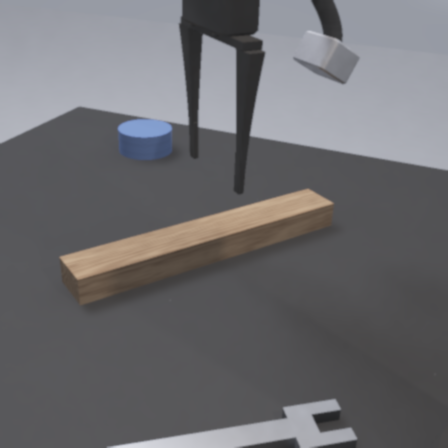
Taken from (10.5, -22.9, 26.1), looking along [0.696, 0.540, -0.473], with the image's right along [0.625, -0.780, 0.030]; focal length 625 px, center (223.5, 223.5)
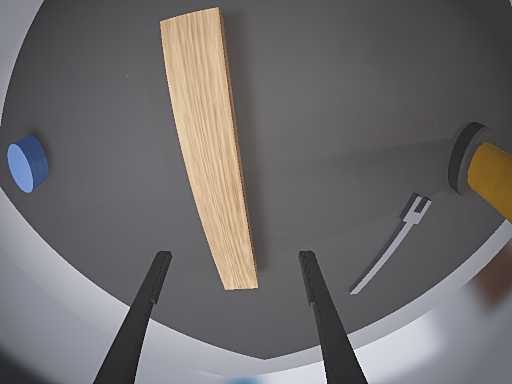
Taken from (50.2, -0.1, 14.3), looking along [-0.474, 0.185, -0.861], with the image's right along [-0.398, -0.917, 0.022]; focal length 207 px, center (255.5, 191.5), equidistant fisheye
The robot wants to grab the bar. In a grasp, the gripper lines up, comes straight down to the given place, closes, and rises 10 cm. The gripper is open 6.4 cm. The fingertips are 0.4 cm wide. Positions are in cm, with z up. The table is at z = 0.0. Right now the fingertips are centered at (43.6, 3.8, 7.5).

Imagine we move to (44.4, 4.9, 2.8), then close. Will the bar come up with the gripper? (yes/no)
no

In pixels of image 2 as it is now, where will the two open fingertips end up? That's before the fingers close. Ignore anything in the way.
(172, 200) and (265, 198)

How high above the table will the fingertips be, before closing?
2.8 cm
